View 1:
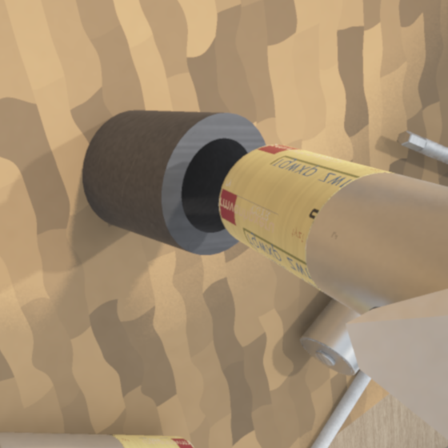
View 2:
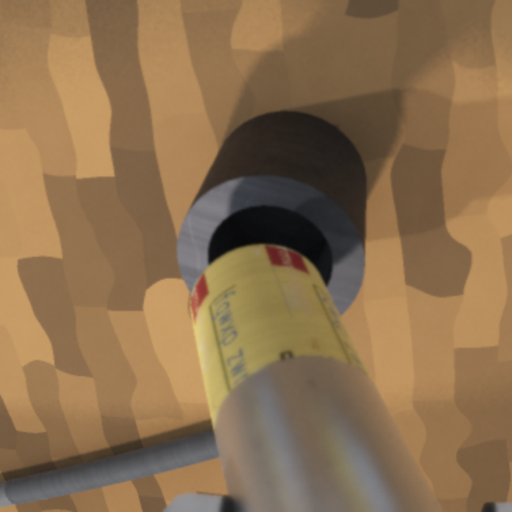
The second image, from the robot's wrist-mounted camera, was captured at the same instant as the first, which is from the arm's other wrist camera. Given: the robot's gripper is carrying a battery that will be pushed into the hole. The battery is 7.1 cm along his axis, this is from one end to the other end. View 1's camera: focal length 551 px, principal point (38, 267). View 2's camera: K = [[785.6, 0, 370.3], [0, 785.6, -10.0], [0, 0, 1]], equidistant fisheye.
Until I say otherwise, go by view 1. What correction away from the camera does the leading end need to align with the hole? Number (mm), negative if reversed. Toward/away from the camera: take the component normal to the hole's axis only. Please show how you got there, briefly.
View 1: leading end at (266, 195), hole at (218, 186)
View 2: leading end at (258, 302), hole at (269, 261)
Let g be the gap along the axis, d the offset away from view 1's camera, and s the offset downward in view 1
s ≈ 0.1 mm
In view 1 it looks 9.6 mm out along the axis: 0.71 g + 0.7 d = 9.6
In view 2 it looks -0.2 mm across the axis (right is positive): -0.98 d + 0.19 s = -0.2
Solving: g = 13.3 mm, d = 0.2 mm
So: -0.2

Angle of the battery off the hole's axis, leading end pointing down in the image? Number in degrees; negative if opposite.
-7

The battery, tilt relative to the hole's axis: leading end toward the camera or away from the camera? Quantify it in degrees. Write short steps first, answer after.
If it were straight, the battery would be seen about 50° from end-on
It's seen about 34° from end-on
Its back end leans 50 - 34 = 16° toward the camera, so its leading end points away from the camera
So: away, 16 degrees
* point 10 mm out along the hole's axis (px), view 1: (252, 193)
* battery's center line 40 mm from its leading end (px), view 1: (422, 262)
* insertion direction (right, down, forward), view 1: [-0.45, -0.26, 0.86]
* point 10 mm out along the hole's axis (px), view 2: (262, 292)
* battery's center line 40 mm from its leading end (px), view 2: (321, 481)
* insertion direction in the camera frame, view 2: [0.00, -0.17, 0.99]
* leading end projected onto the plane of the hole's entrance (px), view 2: (268, 260)
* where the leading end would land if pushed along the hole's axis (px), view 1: (219, 186)
